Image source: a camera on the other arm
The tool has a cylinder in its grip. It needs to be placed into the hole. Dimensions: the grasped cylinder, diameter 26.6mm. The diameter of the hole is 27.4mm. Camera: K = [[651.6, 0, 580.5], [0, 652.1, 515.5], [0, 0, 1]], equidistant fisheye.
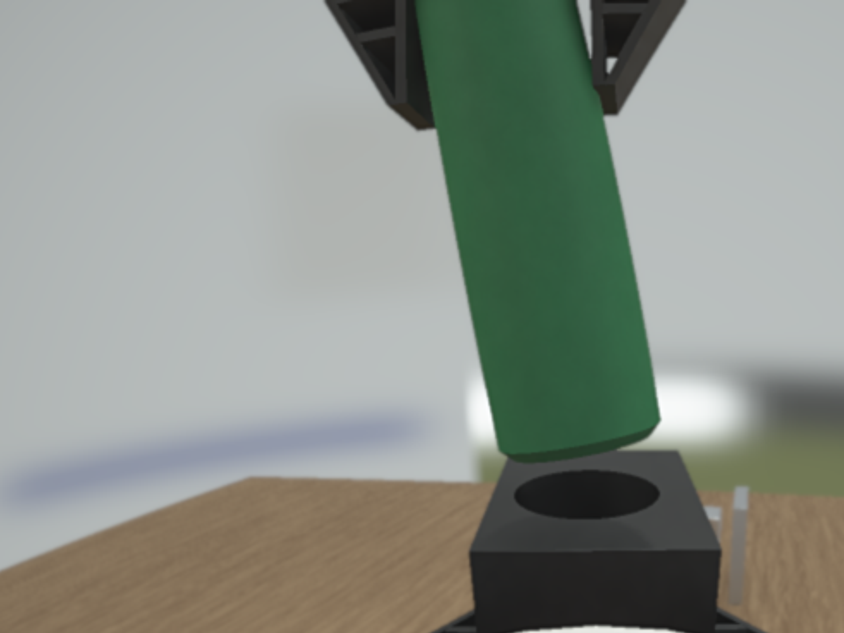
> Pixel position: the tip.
(581, 445)
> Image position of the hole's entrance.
(586, 492)
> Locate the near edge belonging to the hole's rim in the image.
(587, 519)
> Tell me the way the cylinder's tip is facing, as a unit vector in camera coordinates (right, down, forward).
[0.18, 0.95, 0.25]
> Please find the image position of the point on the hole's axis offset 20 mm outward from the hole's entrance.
(585, 386)
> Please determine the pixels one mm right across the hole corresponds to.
5.3
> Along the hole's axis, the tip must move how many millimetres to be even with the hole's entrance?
13 mm
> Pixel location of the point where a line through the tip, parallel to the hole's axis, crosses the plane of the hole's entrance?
(583, 520)
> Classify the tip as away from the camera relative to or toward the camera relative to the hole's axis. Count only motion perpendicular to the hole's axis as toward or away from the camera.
Toward
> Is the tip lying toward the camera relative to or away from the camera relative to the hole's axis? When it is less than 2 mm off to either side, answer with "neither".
Toward
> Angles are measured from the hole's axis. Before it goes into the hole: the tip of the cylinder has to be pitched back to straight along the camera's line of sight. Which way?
Away from the lens
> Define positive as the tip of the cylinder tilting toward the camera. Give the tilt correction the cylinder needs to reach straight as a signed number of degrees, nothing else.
-7
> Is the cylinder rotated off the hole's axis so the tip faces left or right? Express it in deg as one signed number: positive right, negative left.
10
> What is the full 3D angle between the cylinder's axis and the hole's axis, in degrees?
12°
